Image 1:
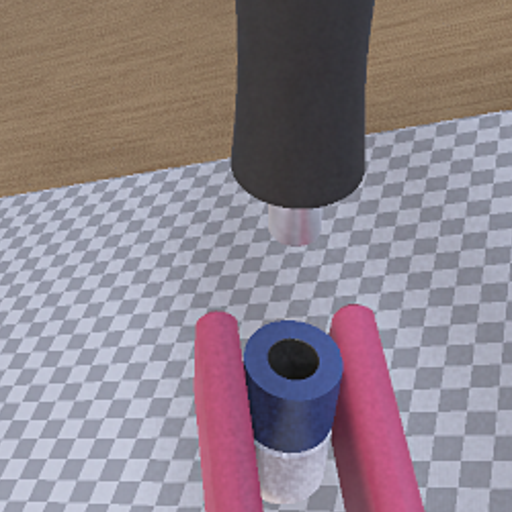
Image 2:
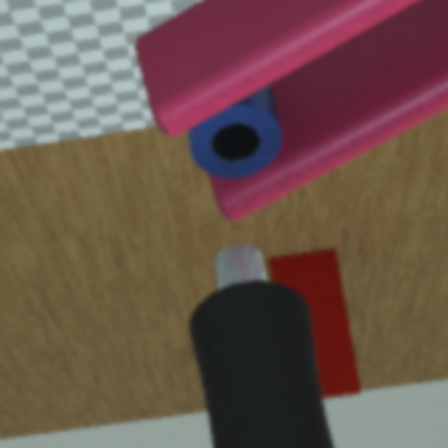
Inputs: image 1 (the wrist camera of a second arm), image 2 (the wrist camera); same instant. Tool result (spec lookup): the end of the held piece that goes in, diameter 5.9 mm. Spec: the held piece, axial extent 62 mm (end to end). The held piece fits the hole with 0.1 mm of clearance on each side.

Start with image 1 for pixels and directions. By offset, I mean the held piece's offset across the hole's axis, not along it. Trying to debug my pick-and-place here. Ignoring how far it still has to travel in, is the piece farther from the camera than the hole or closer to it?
Farther

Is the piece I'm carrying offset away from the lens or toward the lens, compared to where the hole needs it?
It's offset away from the lens.

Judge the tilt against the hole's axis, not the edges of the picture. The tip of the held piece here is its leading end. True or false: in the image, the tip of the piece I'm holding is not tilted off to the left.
True

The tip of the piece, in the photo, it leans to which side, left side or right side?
right

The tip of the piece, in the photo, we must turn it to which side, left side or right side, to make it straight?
left

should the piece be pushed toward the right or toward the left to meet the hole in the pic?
toward the right
